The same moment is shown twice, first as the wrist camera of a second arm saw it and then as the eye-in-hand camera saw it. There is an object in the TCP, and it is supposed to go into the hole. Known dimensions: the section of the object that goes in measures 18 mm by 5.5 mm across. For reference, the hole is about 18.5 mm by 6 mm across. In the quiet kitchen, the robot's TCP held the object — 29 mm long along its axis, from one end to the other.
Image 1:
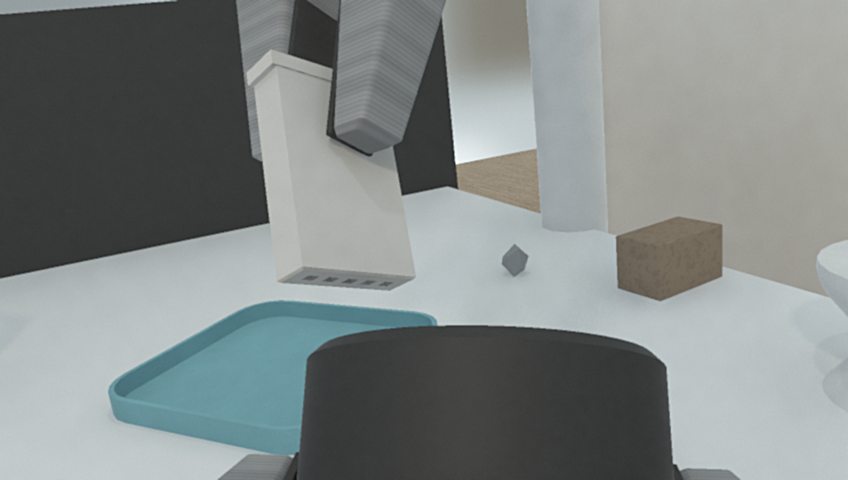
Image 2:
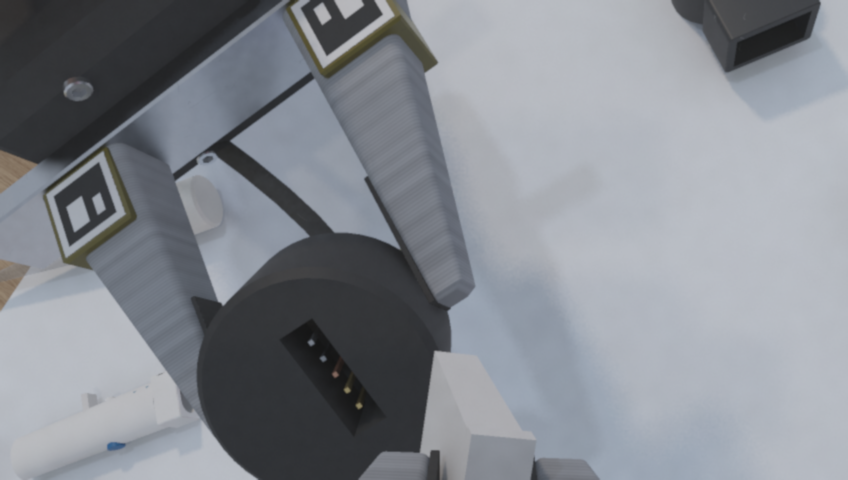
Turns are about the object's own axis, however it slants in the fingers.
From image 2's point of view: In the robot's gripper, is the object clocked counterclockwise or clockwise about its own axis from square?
Clockwise
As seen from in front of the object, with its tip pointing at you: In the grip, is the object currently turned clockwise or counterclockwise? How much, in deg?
8° counterclockwise
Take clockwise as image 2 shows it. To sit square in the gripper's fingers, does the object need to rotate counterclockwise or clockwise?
Counterclockwise
